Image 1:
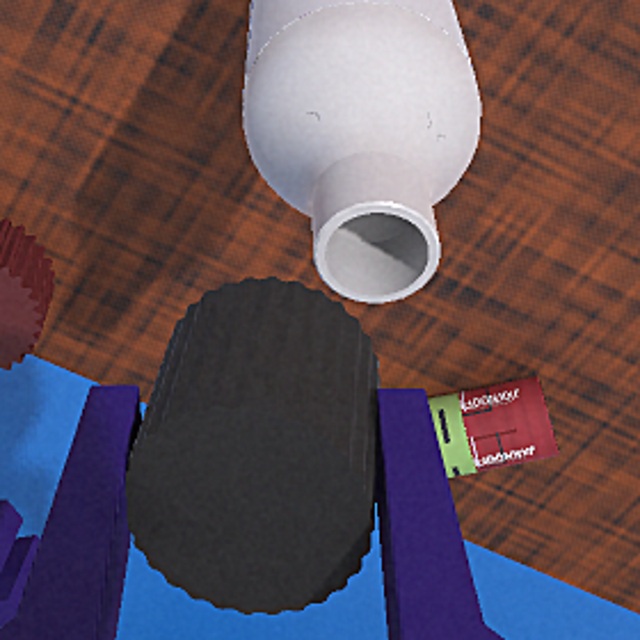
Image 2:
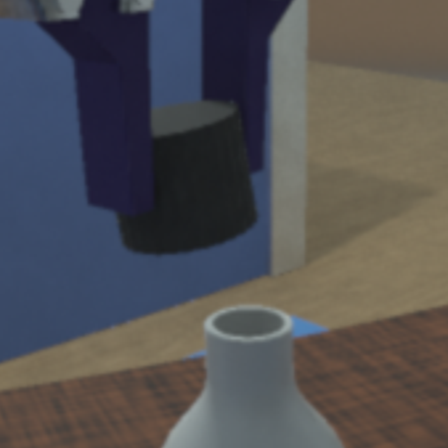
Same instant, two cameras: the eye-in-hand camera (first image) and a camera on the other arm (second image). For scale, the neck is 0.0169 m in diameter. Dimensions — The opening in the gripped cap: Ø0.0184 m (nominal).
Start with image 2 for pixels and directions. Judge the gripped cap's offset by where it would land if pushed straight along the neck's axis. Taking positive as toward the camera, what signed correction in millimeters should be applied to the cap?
-9.1 mm
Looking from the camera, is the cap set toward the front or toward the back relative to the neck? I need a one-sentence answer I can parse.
It is set toward the front.
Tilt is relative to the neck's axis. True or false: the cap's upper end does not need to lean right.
false
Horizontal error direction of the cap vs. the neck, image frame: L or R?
L
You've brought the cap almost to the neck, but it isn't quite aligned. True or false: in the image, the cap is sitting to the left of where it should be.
True
